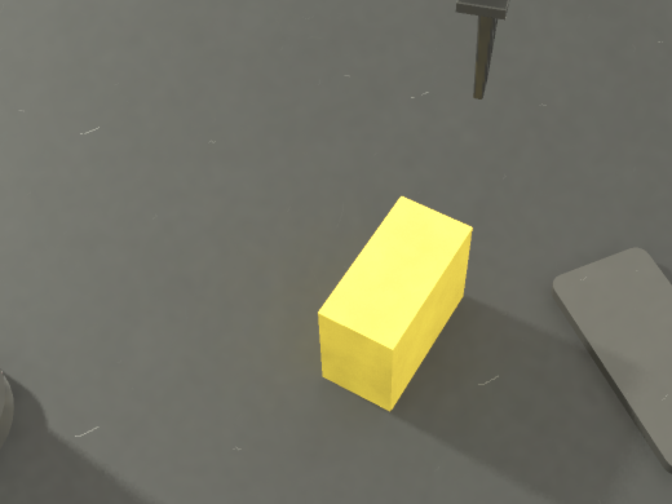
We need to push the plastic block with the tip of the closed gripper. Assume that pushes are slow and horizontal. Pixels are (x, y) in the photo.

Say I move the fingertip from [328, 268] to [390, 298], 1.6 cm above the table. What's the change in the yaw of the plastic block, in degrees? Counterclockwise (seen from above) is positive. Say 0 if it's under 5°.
-6
